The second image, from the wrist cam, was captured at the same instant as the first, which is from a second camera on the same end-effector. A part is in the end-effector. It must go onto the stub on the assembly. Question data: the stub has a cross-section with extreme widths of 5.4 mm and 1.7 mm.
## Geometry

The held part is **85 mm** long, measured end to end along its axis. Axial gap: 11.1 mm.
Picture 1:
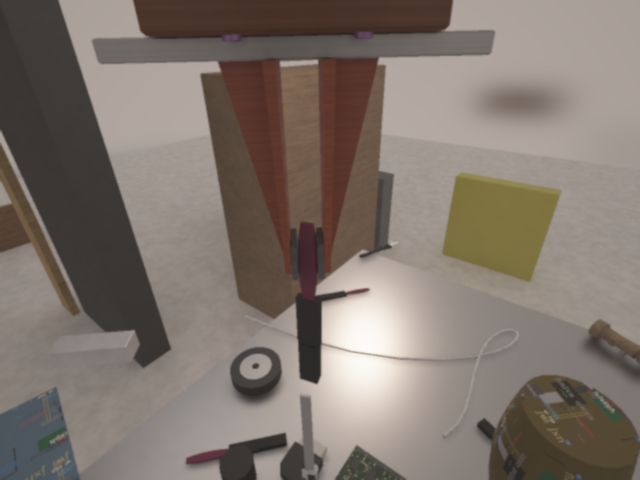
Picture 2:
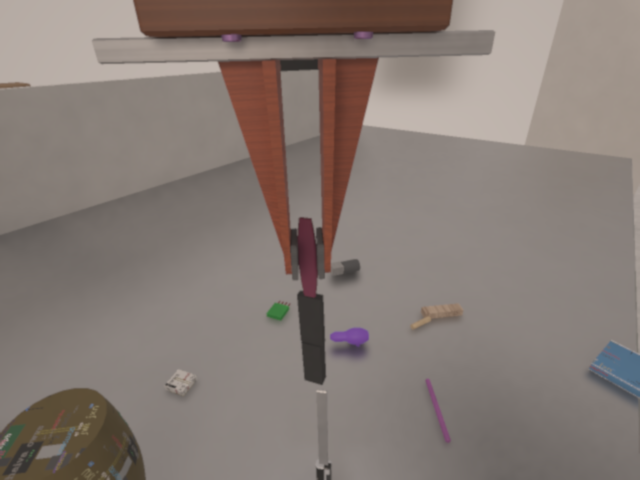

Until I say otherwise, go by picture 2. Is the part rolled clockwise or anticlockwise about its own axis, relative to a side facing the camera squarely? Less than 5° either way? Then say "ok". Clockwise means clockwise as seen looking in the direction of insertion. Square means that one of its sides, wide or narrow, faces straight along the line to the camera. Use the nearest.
clockwise
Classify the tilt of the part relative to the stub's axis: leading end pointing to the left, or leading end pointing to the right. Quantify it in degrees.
1° right
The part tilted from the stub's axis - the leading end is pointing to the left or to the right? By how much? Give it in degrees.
1° right
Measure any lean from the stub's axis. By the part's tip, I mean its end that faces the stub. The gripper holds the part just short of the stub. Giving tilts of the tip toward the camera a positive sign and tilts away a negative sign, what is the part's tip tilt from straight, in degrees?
+2°
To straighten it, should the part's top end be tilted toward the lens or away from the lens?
Toward the lens, 2 degrees.
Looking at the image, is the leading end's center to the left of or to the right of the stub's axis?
left
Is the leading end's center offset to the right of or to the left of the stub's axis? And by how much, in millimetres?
3.0 mm left
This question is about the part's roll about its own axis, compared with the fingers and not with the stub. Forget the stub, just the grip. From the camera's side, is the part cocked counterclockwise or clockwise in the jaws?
clockwise
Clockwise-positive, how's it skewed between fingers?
+24°
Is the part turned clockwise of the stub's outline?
Yes.
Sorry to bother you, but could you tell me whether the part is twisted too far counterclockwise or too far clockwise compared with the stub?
Clockwise
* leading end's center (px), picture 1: (310, 377)
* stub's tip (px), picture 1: (305, 395)
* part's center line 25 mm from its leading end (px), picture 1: (309, 340)
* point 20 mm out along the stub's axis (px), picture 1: (303, 367)
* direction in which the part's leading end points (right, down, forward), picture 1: [0.00, 0.86, 0.51]
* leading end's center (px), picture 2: (315, 378)
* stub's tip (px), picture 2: (321, 390)
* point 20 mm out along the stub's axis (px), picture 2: (321, 362)
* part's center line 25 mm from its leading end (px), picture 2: (312, 339)
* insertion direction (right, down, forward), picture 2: [0.02, 0.87, 0.49]
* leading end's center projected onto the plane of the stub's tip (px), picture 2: (315, 393)
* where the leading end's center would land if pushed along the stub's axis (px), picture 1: (311, 392)
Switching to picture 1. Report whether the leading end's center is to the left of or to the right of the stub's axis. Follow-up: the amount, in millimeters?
3.1 mm right
